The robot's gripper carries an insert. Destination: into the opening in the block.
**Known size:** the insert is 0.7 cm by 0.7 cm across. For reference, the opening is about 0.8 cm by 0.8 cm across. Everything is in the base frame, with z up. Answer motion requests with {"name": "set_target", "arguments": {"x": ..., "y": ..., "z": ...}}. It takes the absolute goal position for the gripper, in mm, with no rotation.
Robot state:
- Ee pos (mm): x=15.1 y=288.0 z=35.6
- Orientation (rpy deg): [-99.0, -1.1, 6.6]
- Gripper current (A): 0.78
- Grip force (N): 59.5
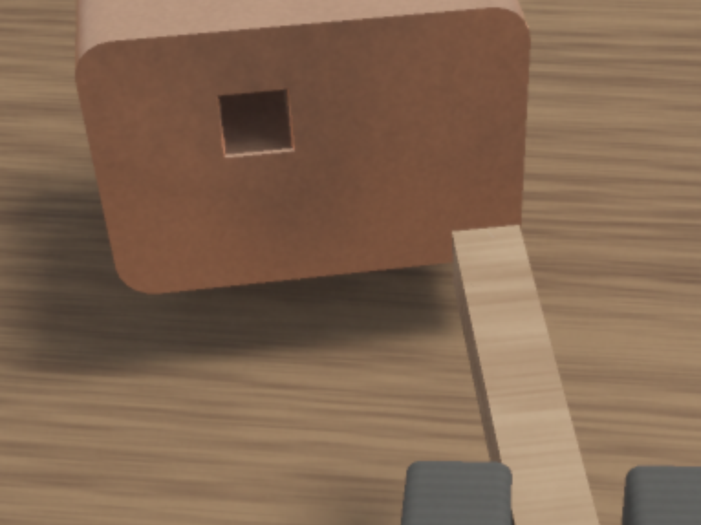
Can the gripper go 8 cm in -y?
{"name": "set_target", "arguments": {"x": 15.1, "y": 208.0, "z": 35.6}}
